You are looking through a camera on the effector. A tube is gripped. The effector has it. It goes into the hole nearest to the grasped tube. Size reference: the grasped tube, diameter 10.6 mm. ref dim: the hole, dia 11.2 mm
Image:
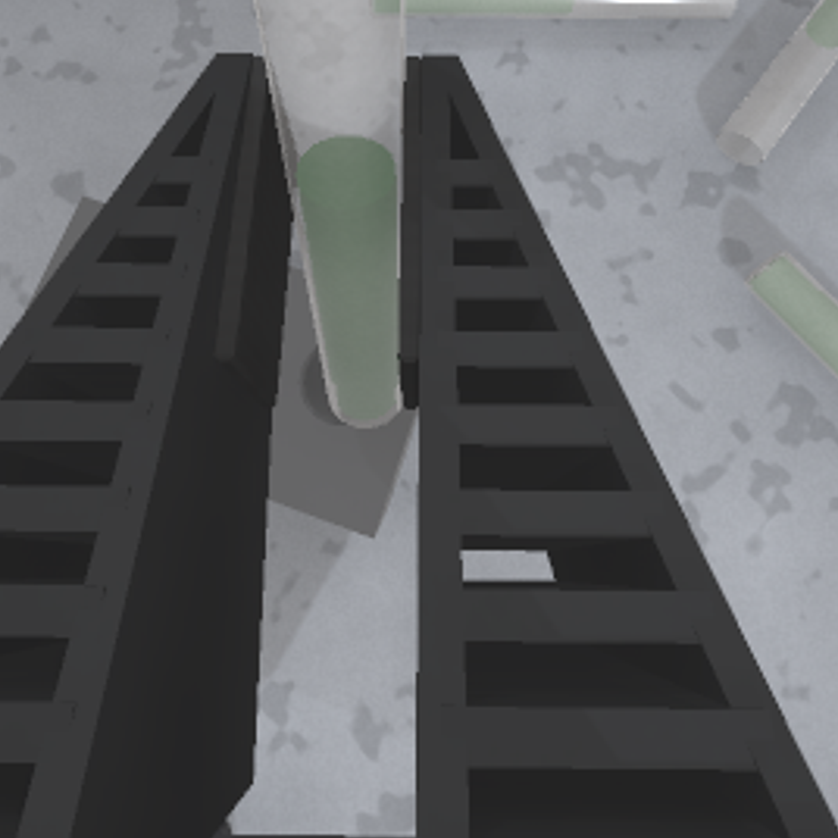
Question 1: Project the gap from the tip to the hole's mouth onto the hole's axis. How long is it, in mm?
Hard to tell when looking along the axis: about 0 to 11 mm. A look from the side would help.

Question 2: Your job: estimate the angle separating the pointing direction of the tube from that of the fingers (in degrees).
103

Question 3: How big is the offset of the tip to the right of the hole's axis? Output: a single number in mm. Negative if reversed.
4.0

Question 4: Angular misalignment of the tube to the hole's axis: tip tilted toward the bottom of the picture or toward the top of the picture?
down

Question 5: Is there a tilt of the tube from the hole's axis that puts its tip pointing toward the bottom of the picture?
yes

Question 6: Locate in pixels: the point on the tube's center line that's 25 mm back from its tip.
[357, 296]

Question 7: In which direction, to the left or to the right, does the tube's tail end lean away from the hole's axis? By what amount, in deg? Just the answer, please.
1° right

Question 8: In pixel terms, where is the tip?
[366, 394]

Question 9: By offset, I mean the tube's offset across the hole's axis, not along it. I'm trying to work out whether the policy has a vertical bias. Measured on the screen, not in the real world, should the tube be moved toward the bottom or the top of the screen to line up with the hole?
Top

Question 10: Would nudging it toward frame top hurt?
No

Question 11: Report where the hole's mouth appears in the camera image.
[341, 380]

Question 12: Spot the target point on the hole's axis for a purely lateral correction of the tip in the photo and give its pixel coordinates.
[338, 378]

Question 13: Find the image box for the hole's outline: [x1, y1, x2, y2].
[303, 341, 380, 421]

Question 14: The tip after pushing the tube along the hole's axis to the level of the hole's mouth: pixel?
[369, 396]
